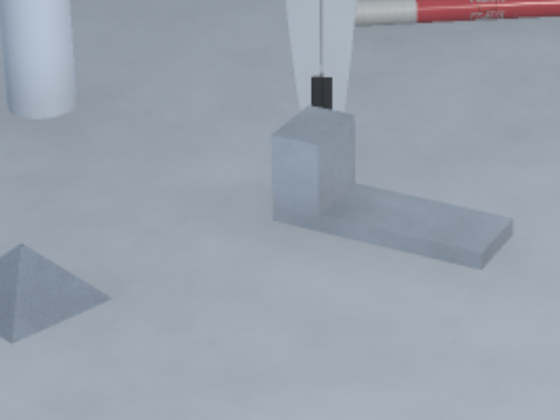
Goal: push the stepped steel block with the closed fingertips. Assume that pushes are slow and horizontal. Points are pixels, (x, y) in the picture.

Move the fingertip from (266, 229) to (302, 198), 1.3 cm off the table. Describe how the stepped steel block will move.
It slides, and turns clockwise by about 10° (seen from above).
